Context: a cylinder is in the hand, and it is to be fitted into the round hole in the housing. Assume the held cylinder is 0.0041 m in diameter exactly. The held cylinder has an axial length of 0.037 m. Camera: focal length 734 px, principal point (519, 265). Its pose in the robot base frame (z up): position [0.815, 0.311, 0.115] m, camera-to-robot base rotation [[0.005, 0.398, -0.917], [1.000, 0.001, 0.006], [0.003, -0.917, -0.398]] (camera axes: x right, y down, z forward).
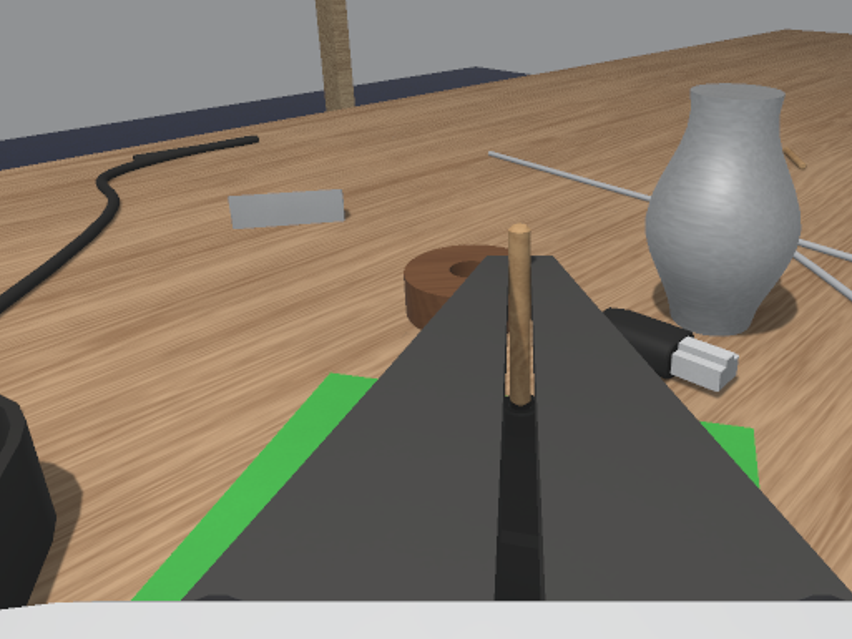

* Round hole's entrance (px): (521, 402)
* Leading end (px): (520, 402)
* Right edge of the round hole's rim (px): (532, 402)
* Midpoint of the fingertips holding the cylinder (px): (519, 264)
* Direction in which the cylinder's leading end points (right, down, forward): [0.01, 0.94, 0.35]
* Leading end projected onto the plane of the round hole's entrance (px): (520, 407)
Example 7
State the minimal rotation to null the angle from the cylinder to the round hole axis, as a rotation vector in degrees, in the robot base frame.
[0, 3, 0]
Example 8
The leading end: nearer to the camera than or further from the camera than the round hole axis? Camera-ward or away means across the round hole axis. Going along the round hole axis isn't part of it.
Nearer
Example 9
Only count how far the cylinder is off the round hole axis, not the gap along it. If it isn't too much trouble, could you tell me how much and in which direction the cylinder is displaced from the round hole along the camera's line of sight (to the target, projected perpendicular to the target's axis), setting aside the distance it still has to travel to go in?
1.7 mm toward the camera
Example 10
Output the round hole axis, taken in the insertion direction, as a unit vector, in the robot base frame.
[0.00, 0.00, -1.00]
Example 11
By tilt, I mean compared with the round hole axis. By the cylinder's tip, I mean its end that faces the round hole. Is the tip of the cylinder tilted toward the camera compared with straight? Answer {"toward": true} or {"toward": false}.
{"toward": true}
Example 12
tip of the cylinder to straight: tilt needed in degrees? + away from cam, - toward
+3°
